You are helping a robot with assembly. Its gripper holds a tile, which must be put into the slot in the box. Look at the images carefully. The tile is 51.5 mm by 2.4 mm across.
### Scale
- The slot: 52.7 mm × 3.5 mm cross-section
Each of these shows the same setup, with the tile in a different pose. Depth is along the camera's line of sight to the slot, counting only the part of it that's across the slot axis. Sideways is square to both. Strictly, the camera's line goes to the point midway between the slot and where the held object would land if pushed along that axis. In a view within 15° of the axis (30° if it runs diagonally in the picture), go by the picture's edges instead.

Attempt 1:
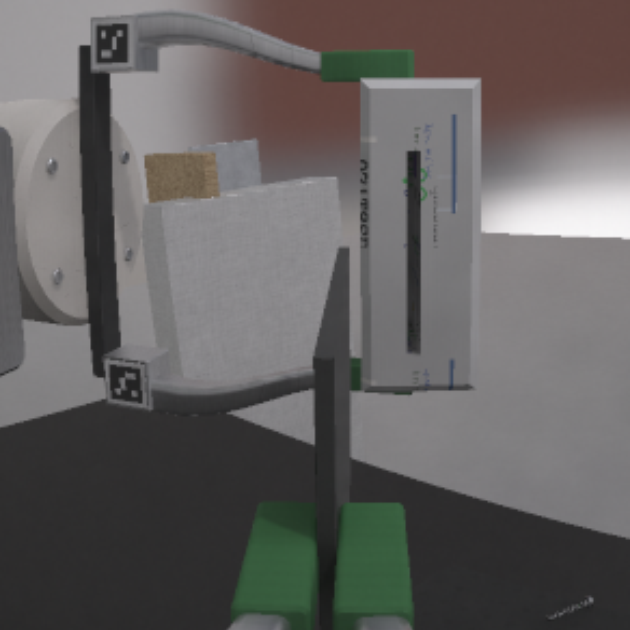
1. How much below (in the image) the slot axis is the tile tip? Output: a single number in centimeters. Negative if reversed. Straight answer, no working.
+1.94
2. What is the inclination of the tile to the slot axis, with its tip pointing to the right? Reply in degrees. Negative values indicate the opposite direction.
0
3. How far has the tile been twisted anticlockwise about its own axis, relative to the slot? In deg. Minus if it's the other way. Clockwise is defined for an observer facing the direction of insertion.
0
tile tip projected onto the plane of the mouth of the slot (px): [347, 329]
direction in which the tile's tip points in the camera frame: [-0.01, 0.02, 1.00]

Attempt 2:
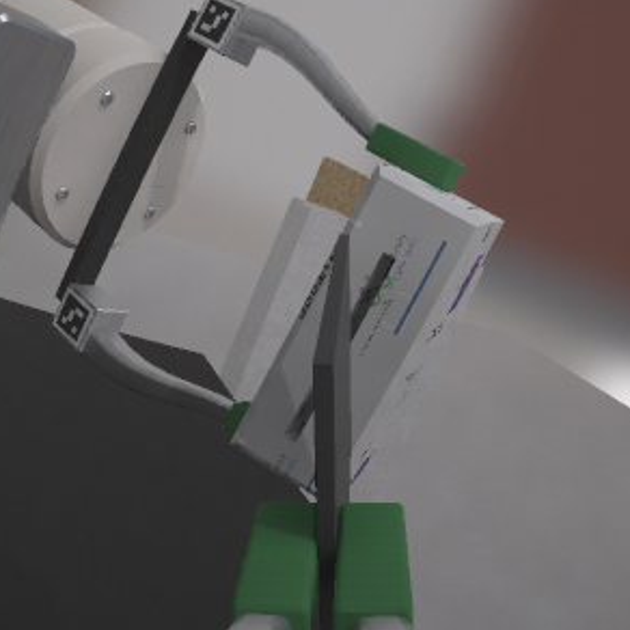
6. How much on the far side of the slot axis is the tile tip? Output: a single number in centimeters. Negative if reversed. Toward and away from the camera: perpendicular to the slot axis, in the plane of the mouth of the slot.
-0.50
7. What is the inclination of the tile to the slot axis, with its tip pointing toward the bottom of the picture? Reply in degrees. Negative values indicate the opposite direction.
-14
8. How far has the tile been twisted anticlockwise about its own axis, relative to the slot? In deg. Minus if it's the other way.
+28
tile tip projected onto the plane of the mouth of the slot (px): [354, 339]
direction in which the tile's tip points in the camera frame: [-0.01, -0.02, 1.00]

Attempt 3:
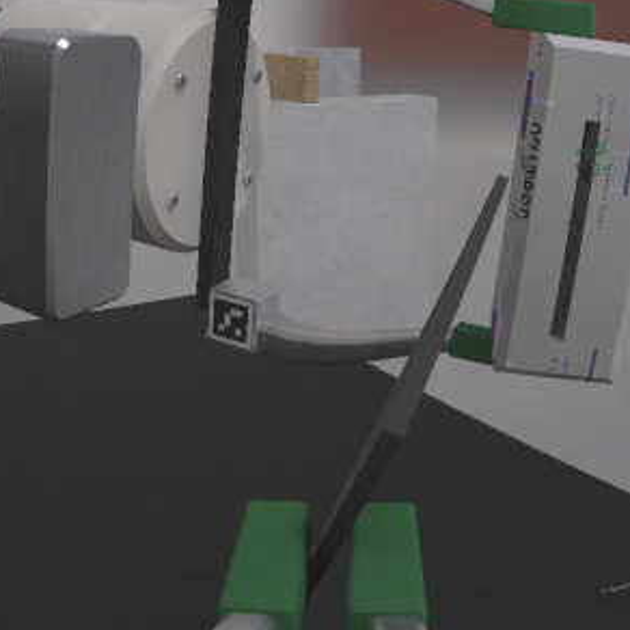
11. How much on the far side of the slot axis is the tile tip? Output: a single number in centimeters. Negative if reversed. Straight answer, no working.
+0.10
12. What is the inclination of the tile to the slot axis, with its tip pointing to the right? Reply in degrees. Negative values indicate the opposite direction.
+10
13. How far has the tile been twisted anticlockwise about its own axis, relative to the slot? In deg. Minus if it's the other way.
-17
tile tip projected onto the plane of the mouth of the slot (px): [456, 261]
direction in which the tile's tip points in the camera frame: [0.27, -0.23, 0.93]

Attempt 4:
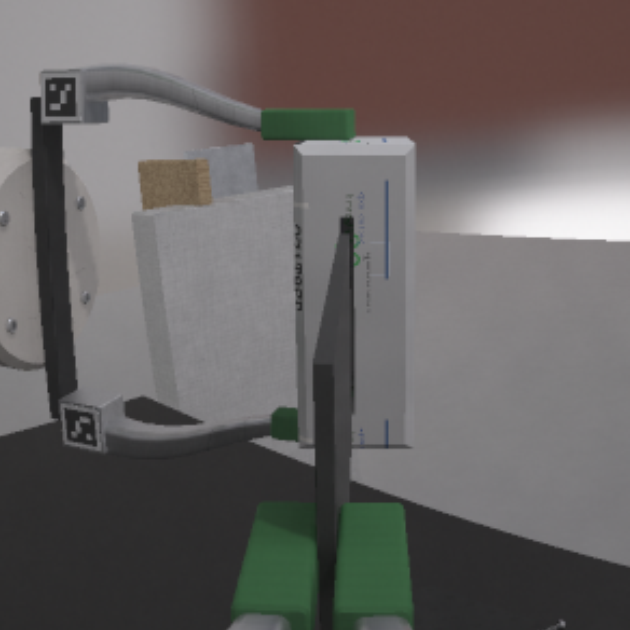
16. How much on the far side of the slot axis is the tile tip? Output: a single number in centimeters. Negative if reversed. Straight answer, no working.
0.00
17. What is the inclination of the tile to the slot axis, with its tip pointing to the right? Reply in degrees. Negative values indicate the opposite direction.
0
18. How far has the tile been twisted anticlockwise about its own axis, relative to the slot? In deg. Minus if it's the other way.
0
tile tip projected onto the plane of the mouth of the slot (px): [347, 319]
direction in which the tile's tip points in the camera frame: [-0.01, -0.02, 1.00]

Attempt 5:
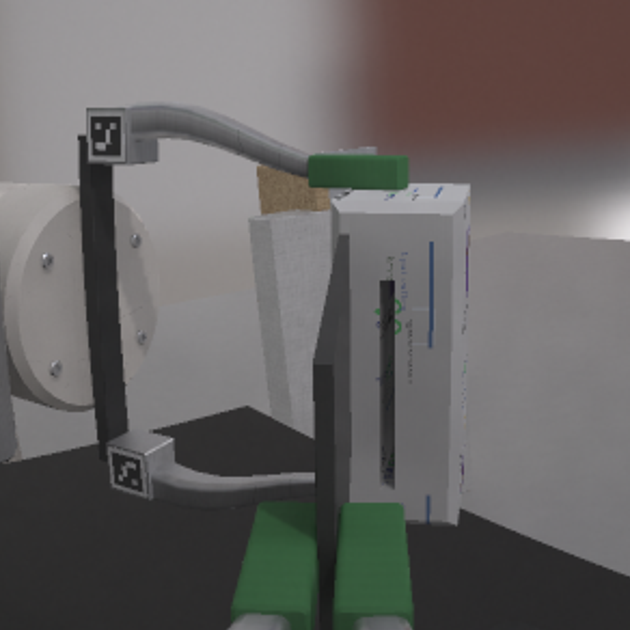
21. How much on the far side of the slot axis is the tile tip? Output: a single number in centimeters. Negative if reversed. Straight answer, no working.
-0.68
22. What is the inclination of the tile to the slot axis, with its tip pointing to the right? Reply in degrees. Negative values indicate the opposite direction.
-8
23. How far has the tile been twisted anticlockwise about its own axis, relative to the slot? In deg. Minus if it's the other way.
0
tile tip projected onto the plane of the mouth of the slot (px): [348, 340]
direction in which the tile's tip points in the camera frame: [-0.01, -0.02, 1.00]

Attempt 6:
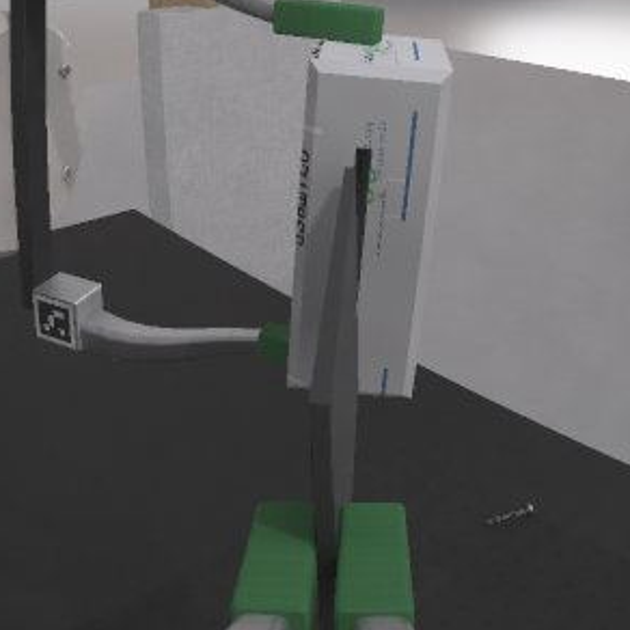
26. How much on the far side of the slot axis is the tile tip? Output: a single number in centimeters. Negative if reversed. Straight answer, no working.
+0.30
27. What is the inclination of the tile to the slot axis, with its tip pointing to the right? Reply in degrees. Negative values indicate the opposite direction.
0
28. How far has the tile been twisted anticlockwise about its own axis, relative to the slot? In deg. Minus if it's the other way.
+6
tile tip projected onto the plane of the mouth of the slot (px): [352, 272]
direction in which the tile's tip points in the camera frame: [0.01, -0.22, 0.98]

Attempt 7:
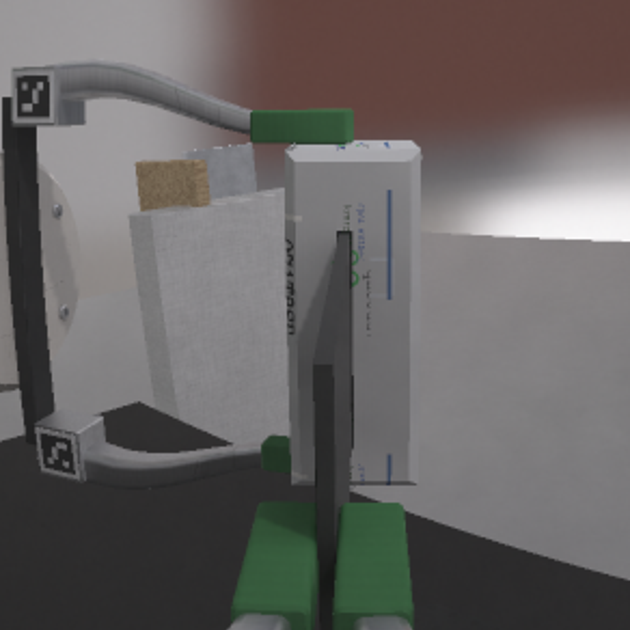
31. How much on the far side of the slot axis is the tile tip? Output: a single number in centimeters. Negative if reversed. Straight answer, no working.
+0.01
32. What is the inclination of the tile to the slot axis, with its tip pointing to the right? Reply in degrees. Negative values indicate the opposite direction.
0
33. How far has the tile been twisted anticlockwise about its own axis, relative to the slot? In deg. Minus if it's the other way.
0
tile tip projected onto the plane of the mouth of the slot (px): [345, 345]
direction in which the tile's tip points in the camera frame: [-0.01, -0.02, 1.00]

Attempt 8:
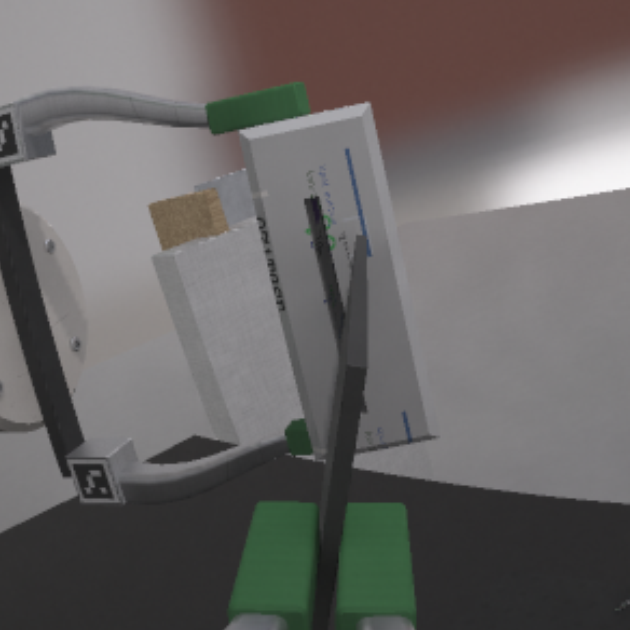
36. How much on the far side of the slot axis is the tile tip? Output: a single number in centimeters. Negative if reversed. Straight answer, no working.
+0.77
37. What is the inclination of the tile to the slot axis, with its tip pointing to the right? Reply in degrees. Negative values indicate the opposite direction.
0
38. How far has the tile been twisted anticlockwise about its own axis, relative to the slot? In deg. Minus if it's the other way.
-20
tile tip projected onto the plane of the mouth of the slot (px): [346, 343]
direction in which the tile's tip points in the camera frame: [-0.01, -0.02, 1.00]
